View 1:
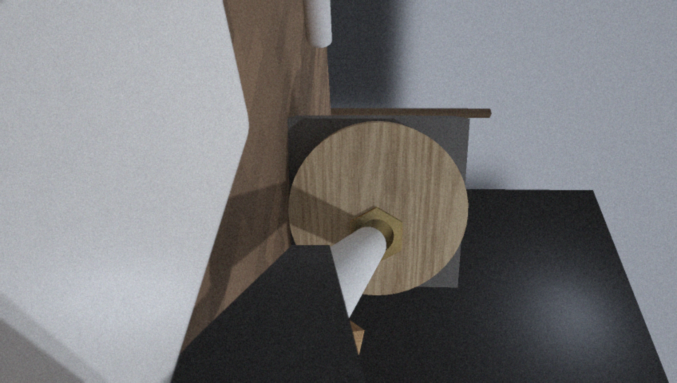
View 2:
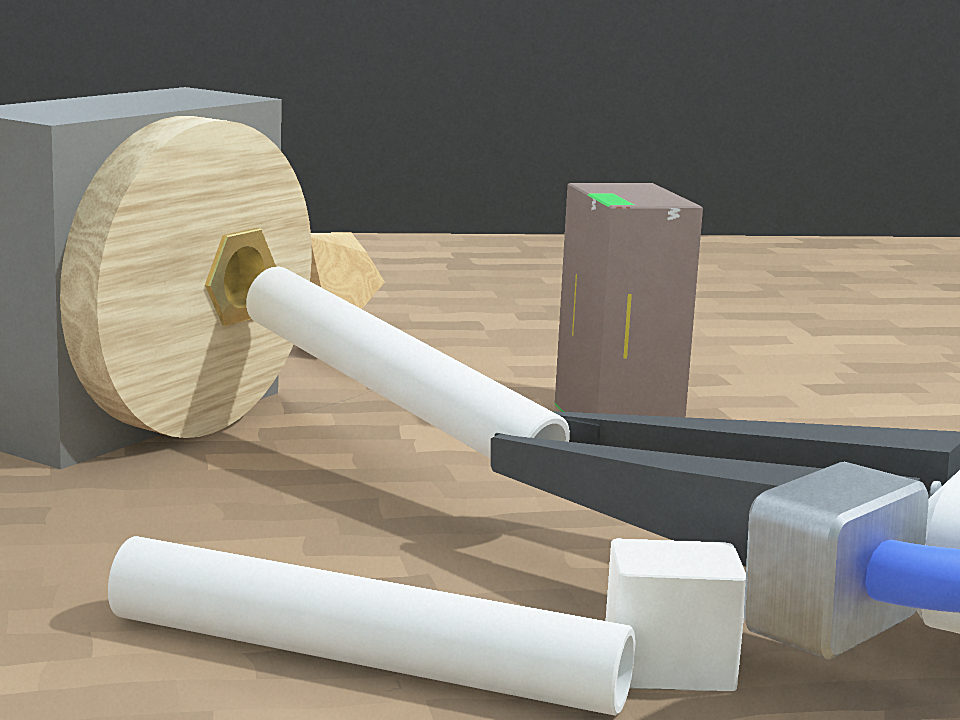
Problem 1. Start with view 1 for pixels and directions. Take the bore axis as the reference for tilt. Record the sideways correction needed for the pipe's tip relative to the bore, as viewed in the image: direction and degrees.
Left, 7°
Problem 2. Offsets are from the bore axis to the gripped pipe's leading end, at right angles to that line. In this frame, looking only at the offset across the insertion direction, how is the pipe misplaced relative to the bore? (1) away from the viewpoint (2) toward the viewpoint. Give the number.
1
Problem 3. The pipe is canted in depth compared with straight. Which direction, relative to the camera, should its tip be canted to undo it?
Toward the camera
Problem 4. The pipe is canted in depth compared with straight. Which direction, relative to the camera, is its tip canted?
Away from the camera
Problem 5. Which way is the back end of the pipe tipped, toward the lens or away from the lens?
Toward the lens
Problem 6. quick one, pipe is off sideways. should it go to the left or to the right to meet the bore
to the right
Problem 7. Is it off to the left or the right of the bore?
left
